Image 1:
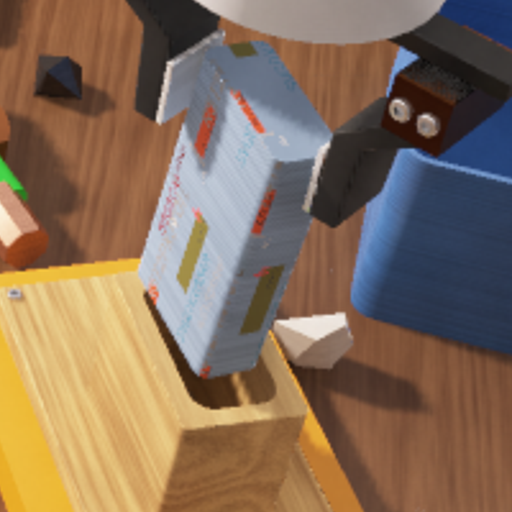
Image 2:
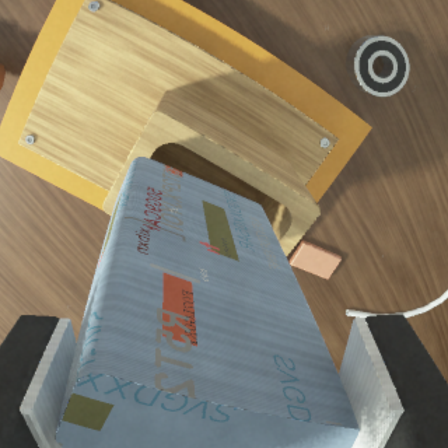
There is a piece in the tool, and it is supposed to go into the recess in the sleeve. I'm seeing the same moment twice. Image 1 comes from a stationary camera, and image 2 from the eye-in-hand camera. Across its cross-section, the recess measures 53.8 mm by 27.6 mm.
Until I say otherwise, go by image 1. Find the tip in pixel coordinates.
[196, 316]

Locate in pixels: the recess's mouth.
[208, 341]

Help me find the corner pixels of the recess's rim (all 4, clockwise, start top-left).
[137, 284], [220, 274], [283, 400], [196, 412]

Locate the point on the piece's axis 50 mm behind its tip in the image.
[237, 198]

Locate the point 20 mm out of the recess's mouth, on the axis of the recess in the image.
[222, 293]

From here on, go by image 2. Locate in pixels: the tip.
[190, 207]

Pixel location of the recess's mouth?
[213, 209]

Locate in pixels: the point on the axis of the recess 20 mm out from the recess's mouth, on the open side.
[215, 237]

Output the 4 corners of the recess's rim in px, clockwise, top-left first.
[163, 134], [299, 215], [254, 273], [123, 204]

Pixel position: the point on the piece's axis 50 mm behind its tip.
[201, 301]

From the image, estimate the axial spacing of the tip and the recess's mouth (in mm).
3.3 mm

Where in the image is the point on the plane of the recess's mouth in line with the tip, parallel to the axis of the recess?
[190, 203]

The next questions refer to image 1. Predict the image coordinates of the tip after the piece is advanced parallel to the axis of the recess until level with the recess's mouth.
[193, 324]

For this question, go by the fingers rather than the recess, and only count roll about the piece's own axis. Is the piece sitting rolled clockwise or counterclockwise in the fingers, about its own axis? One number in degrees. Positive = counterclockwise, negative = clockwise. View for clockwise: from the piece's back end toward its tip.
-26.0

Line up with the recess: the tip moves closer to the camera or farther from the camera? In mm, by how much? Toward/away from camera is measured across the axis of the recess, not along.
Closer, 5.3 mm

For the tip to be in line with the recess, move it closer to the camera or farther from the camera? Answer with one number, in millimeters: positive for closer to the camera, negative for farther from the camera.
+5.3

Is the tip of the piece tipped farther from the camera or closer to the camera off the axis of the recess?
Farther

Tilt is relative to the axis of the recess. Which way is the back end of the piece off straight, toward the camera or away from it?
Toward the camera, by 1.9°.

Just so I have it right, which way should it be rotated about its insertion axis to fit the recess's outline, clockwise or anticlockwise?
Clockwise

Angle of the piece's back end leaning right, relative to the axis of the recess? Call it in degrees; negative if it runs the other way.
+2.7

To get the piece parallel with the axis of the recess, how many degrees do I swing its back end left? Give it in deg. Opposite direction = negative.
+2.7

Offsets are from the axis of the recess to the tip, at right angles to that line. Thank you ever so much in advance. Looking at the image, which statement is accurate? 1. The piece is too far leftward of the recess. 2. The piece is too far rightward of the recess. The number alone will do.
1

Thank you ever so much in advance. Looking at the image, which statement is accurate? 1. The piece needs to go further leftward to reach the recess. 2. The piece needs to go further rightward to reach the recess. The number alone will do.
2
